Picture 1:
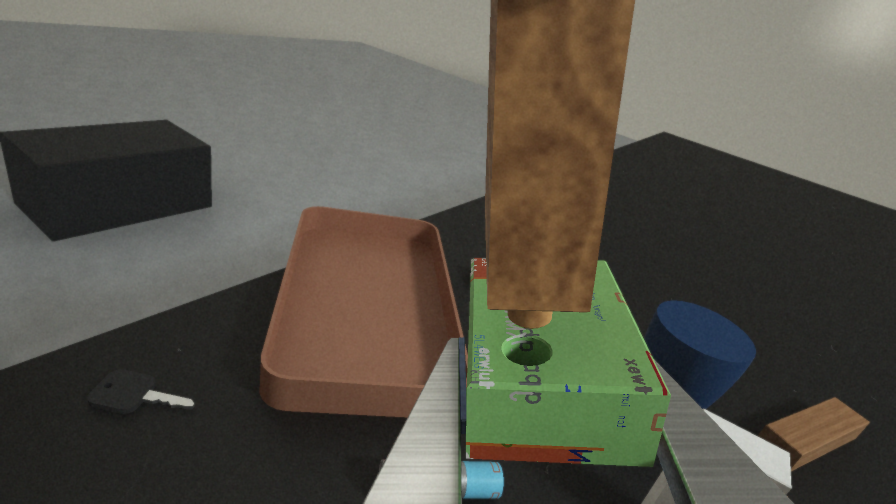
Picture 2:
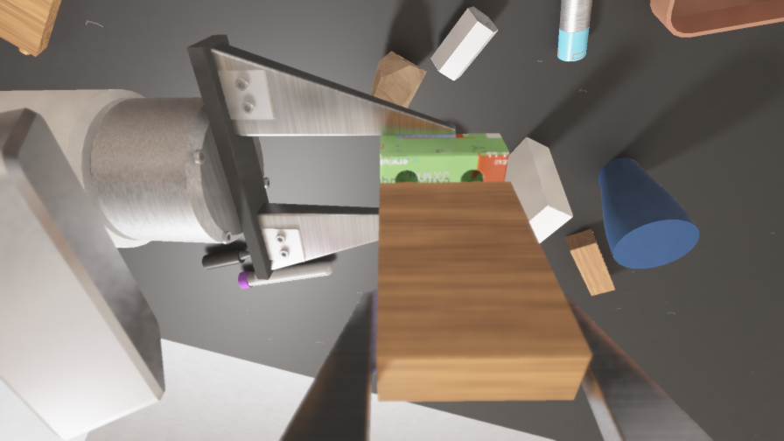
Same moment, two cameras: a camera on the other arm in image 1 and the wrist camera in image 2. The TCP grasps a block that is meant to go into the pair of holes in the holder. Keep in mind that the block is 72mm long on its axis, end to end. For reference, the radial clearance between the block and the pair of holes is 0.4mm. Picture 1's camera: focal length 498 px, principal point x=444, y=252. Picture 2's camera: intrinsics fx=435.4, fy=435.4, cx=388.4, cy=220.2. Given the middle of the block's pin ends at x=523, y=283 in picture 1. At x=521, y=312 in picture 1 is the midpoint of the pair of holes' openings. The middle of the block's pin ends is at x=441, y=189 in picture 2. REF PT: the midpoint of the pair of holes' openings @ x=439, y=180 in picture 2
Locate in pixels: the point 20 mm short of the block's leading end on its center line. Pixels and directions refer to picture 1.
x=531, y=177
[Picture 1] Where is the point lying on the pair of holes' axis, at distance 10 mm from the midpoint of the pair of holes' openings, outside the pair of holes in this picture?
x=525, y=265
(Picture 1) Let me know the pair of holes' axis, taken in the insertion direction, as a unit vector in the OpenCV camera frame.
[0.01, 0.89, 0.45]
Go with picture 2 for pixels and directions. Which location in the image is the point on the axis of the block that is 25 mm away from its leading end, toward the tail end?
x=450, y=235
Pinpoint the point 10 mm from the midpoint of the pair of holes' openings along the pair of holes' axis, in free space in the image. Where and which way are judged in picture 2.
x=442, y=195
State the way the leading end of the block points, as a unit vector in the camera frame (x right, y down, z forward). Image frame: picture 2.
[-0.01, -0.57, 0.82]
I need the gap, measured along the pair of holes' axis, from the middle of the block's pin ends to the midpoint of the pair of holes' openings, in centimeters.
0.64
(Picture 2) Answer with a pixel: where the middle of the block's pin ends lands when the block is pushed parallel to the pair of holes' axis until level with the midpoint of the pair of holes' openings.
x=439, y=180
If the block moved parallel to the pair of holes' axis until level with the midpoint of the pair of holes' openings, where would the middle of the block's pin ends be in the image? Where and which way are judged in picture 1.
x=521, y=312
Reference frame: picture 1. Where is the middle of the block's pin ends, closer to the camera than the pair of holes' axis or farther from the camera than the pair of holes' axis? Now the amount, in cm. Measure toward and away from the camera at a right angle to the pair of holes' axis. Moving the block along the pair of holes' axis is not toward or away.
0.02 cm closer
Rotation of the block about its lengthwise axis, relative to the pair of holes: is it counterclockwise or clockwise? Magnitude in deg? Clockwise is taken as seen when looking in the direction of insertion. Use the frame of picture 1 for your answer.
0 degrees
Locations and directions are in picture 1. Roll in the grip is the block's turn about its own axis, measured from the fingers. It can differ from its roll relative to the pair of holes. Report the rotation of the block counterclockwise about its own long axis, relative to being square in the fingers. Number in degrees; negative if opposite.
0
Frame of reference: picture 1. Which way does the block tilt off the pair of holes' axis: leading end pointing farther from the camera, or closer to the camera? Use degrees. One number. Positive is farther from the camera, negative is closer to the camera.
0
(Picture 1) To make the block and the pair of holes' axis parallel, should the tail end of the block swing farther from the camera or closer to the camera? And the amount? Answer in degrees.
0 degrees
